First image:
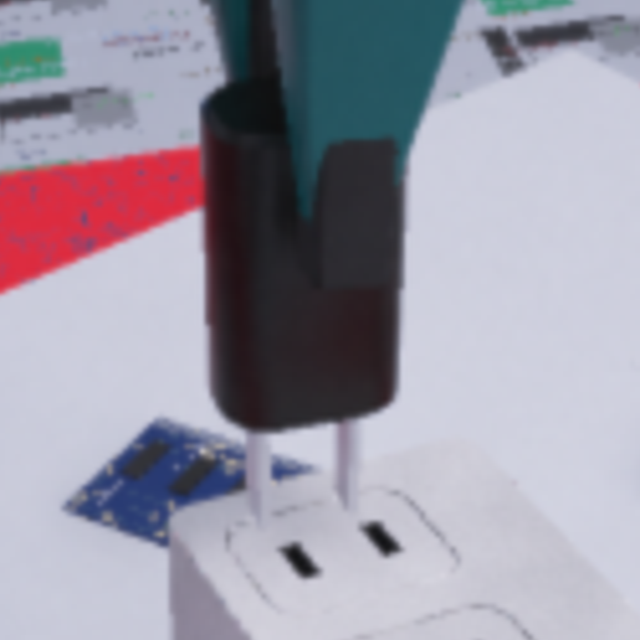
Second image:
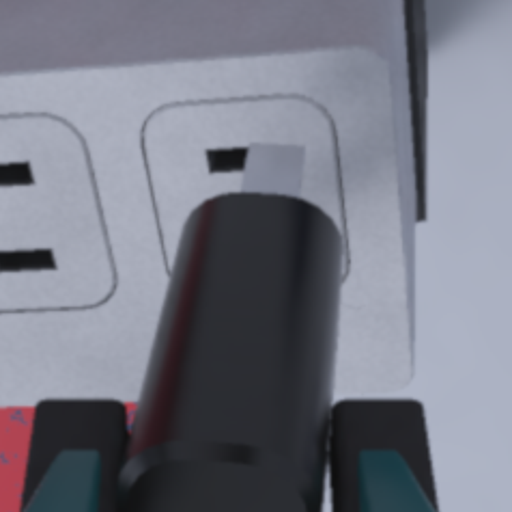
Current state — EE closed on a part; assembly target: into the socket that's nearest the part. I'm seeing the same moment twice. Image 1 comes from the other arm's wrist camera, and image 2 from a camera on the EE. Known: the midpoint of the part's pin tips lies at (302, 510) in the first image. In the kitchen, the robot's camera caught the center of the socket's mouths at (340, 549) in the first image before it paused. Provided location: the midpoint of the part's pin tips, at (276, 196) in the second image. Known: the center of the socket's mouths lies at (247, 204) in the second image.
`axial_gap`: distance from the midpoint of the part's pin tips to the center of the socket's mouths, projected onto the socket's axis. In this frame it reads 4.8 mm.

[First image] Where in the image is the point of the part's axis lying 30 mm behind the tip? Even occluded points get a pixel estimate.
(303, 317)
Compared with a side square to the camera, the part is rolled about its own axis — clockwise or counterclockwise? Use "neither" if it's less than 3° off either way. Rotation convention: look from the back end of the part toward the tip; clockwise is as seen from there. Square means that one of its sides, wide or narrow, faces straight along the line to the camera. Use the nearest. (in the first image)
counterclockwise
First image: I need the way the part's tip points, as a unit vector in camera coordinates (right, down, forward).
[-0.01, 0.71, 0.70]
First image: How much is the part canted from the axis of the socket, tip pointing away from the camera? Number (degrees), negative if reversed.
+1
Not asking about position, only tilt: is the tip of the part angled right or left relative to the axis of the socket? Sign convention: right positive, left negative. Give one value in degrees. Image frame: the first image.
+1
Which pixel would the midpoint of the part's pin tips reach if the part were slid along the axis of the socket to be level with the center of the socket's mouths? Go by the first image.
(302, 539)
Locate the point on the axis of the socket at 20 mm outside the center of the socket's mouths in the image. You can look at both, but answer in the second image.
(229, 302)
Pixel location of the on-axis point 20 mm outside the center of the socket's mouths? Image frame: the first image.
(346, 426)
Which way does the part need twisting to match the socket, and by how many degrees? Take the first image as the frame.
Counterclockwise, 8°
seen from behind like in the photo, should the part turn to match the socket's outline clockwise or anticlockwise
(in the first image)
anticlockwise
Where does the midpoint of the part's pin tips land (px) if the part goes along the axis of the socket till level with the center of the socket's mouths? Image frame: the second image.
(279, 174)
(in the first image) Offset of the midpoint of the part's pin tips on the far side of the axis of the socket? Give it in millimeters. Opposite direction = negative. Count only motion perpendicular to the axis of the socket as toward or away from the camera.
+2.1
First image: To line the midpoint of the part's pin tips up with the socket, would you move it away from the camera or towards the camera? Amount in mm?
towards, 2.1 mm
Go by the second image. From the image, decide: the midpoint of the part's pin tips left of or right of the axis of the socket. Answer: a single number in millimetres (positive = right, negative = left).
+3.2
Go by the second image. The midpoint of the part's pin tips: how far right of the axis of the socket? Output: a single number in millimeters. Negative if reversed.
+3.2
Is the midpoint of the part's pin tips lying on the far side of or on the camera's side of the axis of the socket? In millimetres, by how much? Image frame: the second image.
camera's side, 4.9 mm
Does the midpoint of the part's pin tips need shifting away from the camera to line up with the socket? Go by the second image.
yes
